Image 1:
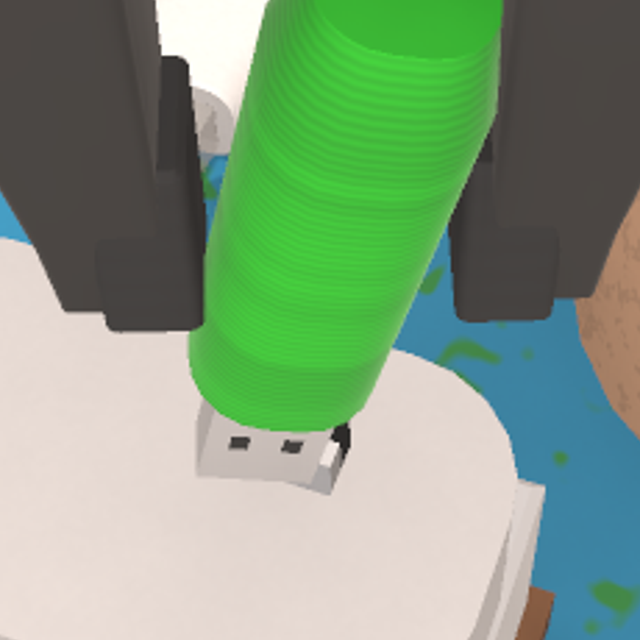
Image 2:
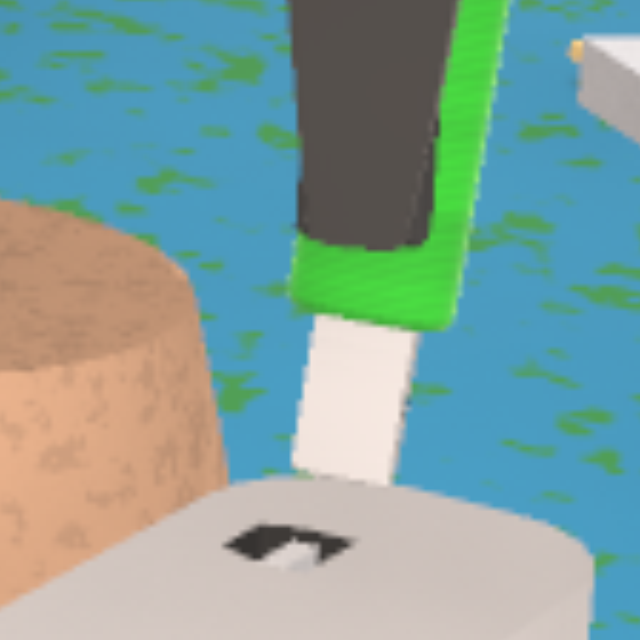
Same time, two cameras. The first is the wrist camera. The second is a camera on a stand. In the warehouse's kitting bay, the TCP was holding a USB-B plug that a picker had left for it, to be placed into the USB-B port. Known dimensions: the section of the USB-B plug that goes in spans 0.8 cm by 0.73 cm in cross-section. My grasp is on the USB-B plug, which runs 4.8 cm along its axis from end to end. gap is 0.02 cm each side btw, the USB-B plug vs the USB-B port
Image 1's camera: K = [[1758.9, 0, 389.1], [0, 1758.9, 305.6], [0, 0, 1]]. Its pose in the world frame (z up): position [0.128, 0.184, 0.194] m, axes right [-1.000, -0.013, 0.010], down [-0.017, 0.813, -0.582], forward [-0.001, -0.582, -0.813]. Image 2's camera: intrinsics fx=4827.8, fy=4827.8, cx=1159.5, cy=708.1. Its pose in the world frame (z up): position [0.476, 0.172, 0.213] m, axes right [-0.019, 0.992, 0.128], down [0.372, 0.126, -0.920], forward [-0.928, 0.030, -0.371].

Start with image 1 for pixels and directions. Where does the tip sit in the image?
(253, 434)
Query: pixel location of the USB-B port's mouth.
(294, 437)
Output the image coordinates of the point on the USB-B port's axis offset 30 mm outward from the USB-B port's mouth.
(278, 181)
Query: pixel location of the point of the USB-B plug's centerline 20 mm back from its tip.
(303, 286)
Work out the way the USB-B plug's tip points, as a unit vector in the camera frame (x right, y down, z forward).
[-0.22, 0.51, 0.83]
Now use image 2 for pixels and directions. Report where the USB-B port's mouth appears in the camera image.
(286, 545)
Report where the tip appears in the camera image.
(342, 472)
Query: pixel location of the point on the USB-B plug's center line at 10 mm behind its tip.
(365, 340)
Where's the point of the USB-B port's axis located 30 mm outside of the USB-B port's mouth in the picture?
(311, 163)
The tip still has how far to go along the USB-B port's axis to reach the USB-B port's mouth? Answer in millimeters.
7 mm
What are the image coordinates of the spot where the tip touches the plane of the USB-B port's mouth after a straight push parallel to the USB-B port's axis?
(336, 564)
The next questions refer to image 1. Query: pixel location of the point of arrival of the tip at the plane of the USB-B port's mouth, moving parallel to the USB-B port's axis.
(258, 486)
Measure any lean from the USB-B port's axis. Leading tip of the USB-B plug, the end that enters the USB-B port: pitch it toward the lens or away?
Toward the lens
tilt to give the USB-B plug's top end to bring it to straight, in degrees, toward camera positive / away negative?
-5°
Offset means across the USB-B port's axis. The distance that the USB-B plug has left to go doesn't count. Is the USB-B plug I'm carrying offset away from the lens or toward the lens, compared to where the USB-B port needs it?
It's offset toward the lens.
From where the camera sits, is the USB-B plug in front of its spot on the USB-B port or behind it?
in front
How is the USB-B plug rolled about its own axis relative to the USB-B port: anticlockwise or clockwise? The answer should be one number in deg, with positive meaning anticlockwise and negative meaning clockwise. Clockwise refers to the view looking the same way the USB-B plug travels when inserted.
21
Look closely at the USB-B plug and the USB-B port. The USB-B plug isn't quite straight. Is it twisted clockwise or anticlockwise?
anticlockwise
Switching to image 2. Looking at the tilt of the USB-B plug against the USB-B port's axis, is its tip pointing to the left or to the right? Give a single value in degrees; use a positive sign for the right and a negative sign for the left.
-6
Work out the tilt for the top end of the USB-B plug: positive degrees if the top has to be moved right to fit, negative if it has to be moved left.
-6°
